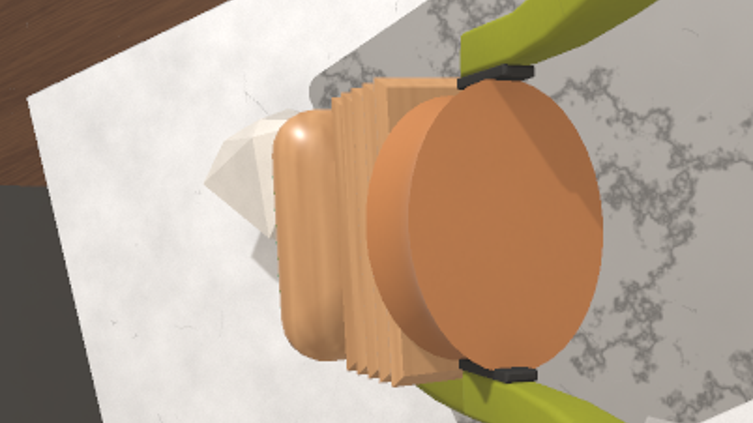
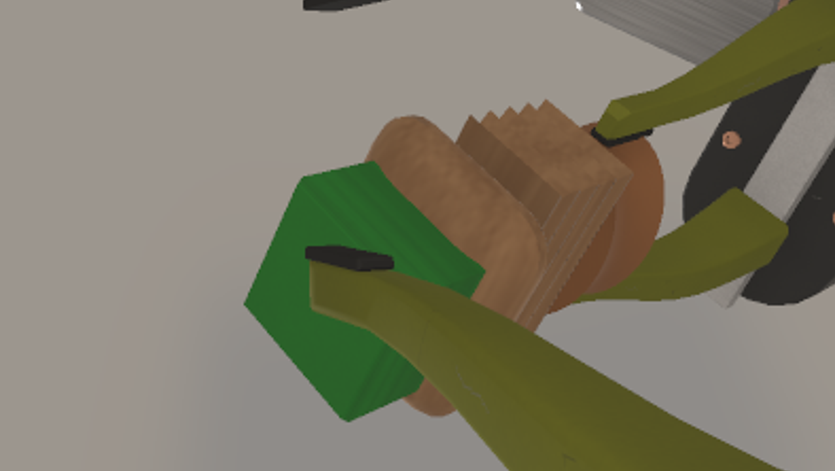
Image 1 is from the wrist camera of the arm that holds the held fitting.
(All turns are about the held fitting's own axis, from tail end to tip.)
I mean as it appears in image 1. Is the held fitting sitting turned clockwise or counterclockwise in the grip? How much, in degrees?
counterclockwise, 3 degrees
